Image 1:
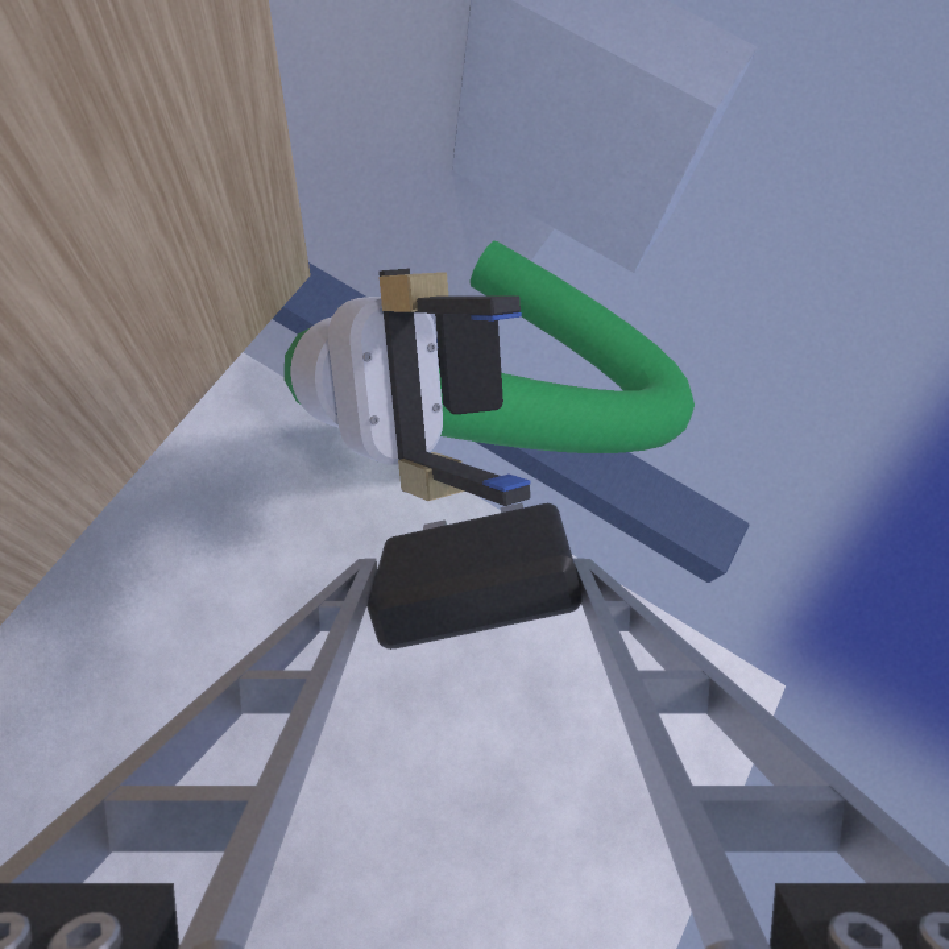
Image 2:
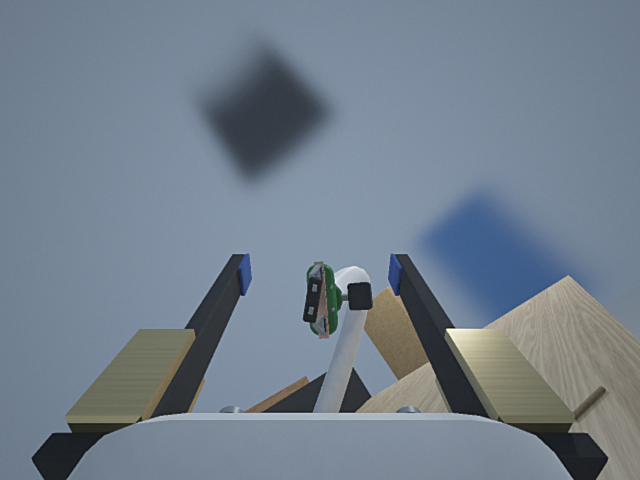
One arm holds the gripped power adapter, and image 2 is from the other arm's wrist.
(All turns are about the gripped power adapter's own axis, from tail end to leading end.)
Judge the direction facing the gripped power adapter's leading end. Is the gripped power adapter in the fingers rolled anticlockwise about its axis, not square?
no
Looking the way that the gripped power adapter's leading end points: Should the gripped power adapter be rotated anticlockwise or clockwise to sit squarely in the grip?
clockwise
